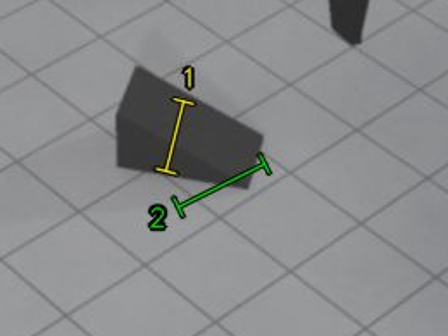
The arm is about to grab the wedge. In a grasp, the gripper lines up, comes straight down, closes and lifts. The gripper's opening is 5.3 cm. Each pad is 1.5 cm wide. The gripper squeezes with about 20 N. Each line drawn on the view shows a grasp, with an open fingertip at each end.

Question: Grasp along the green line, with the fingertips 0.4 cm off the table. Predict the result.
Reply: It slips out of the fingers as they lift.
